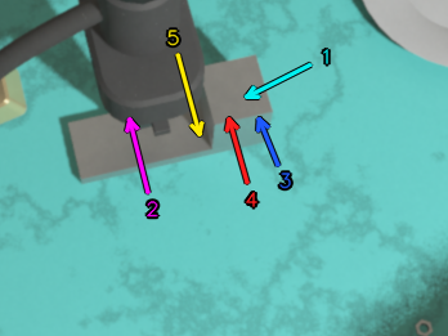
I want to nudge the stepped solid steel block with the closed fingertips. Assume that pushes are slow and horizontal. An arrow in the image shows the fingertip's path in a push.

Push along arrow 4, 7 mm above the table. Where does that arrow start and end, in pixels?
From (247, 182) to (229, 119)

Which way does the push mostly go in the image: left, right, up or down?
up

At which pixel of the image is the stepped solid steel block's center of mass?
(204, 115)

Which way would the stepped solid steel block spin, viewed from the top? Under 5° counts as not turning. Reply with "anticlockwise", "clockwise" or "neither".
anticlockwise
